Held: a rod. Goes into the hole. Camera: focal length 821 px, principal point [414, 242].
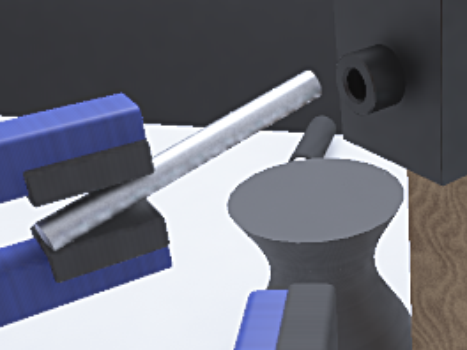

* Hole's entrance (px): [354, 85]
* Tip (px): [312, 83]
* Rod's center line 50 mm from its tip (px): [134, 186]
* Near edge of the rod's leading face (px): [318, 81]
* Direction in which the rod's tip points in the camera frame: [0.71, -0.53, 0.47]
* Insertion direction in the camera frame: [0.74, -0.37, 0.57]
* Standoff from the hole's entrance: 6.9 mm
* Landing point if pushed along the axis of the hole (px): [334, 76]
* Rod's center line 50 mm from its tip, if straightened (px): [118, 145]

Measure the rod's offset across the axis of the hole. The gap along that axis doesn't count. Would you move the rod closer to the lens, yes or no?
Yes

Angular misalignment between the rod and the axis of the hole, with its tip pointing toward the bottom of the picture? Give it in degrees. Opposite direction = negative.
-10

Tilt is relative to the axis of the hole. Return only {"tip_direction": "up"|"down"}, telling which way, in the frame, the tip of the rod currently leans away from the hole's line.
{"tip_direction": "up"}

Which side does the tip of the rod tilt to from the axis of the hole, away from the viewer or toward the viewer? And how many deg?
Toward, 4°
